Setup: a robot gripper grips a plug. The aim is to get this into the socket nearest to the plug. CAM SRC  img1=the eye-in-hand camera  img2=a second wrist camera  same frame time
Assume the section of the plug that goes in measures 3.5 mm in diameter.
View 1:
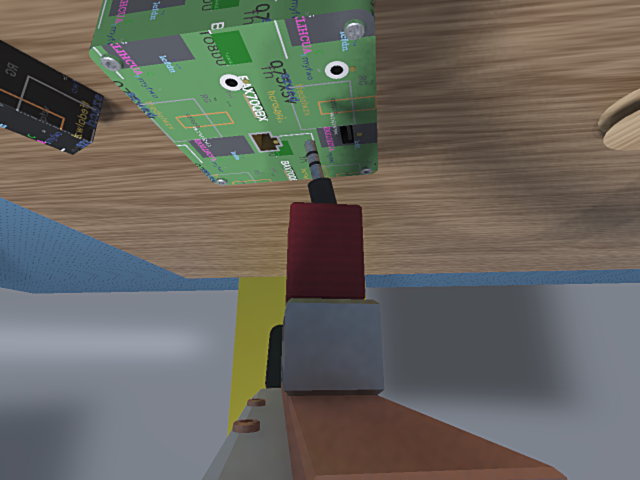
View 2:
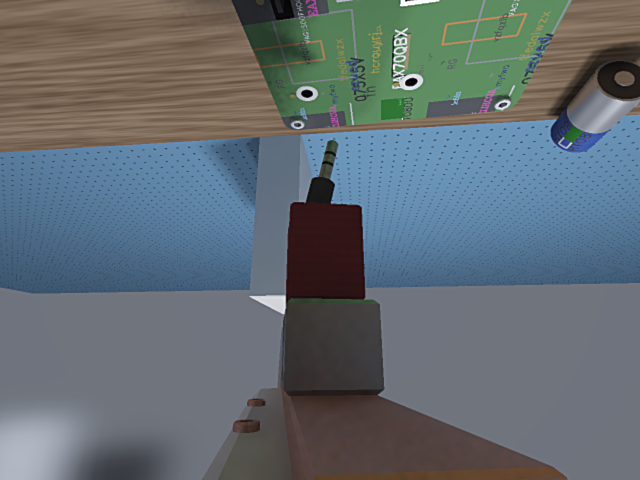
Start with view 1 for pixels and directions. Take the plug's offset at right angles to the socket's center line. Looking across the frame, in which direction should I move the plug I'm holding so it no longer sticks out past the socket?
To the right.
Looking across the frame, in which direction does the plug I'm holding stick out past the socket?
To the left.
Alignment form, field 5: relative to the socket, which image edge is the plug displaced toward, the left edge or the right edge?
Left edge
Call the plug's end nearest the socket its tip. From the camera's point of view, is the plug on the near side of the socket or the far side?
The far side.
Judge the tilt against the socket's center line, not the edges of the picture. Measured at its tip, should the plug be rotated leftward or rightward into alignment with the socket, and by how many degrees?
Rightward, 12.7°
